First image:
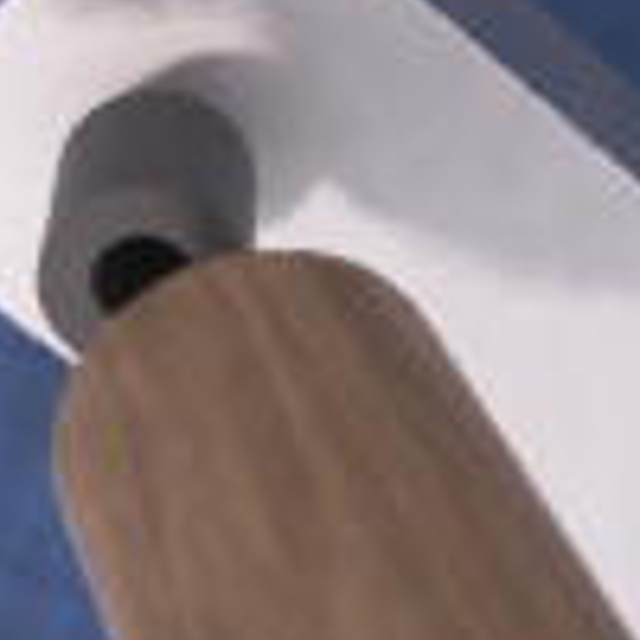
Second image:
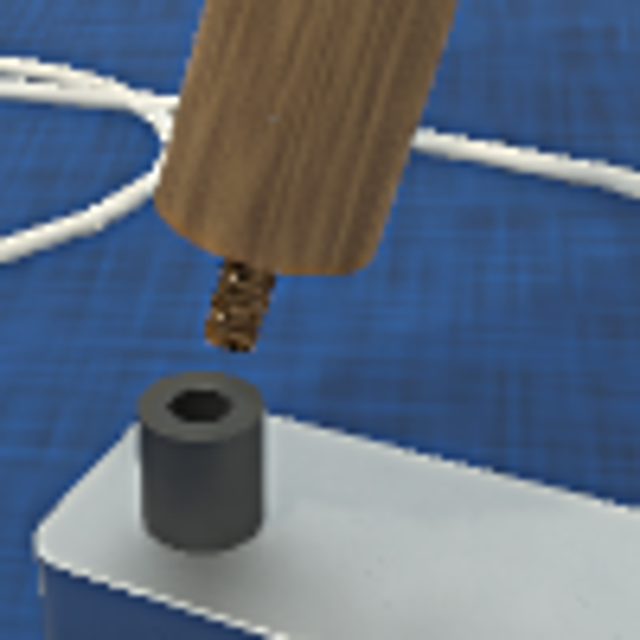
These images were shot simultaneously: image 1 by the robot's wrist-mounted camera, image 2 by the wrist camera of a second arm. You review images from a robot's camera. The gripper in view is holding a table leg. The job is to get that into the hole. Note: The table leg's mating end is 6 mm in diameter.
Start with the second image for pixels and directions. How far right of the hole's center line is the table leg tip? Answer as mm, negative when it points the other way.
3.2

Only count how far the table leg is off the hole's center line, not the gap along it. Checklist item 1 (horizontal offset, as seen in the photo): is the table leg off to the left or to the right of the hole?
Right

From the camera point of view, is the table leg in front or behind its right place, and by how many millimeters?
Behind, 2.1 mm

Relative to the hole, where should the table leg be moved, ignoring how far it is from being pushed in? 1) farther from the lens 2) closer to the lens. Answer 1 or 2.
2

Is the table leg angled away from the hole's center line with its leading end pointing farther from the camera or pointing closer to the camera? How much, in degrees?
4° closer

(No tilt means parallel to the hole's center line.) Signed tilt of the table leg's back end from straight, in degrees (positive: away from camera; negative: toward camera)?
+4°

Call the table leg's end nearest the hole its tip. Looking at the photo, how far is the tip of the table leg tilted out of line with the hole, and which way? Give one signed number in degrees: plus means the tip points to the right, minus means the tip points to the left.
-16°

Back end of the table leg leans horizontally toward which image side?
Right
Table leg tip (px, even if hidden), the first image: [196, 319]
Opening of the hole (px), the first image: [144, 284]
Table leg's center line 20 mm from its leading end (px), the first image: [282, 486]
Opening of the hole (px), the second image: [200, 404]
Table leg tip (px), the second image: [229, 339]
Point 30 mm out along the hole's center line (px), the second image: [194, 154]
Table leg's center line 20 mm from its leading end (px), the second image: [279, 170]
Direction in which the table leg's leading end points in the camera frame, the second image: [-0.17, 0.83, 0.53]
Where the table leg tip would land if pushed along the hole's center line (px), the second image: [229, 393]
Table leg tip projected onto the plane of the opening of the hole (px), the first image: [201, 266]
